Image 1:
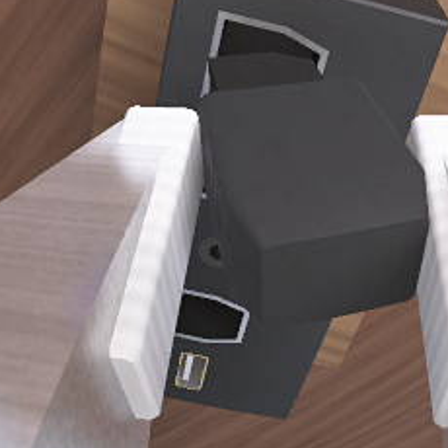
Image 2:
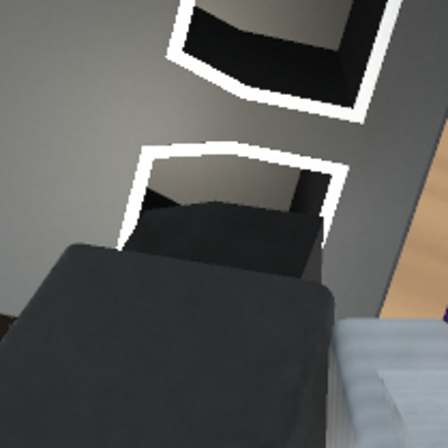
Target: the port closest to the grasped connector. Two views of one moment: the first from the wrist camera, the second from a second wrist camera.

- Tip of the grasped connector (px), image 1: (261, 91)
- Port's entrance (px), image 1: (264, 69)
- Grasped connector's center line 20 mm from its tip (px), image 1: (298, 174)
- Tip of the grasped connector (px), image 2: (232, 269)
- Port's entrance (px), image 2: (227, 220)
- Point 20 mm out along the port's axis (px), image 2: (240, 368)
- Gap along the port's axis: 7 mm
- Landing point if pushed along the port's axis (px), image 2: (227, 219)
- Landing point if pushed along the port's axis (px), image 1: (264, 69)

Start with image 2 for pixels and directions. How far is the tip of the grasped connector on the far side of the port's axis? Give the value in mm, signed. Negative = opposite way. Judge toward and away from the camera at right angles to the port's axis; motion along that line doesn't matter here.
0

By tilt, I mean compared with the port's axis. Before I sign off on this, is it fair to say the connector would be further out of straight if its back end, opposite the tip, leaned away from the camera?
No

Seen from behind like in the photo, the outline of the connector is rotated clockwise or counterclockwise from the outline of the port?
counterclockwise

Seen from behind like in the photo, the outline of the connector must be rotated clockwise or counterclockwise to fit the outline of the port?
clockwise

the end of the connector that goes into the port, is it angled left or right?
right

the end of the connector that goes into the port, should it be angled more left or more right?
left
